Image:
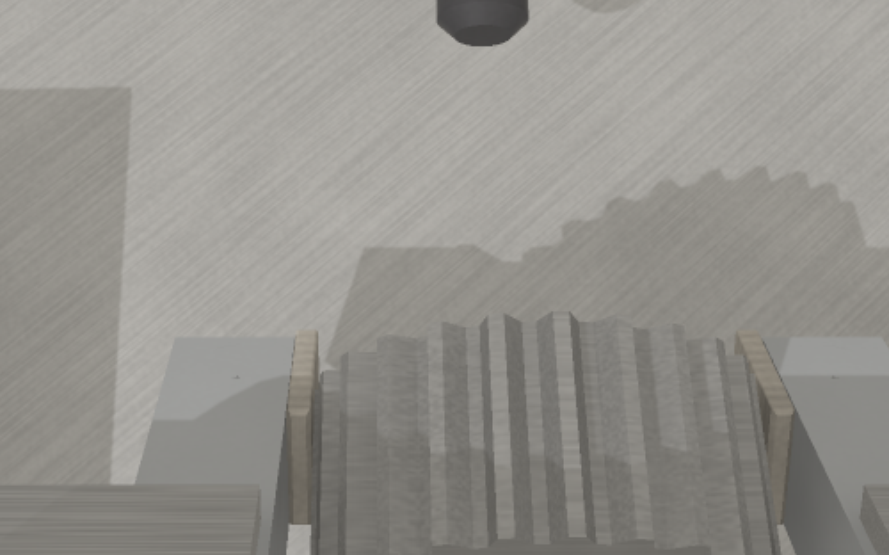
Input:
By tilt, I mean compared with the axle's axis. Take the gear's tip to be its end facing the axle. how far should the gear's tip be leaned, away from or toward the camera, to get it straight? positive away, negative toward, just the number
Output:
-11°

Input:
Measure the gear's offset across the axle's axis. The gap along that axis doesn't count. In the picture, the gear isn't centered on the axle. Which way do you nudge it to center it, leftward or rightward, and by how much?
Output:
Leftward, 4.1 mm

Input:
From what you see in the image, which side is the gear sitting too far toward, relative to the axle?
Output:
The right

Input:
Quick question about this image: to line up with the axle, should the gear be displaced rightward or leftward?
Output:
It should be displaced leftward.
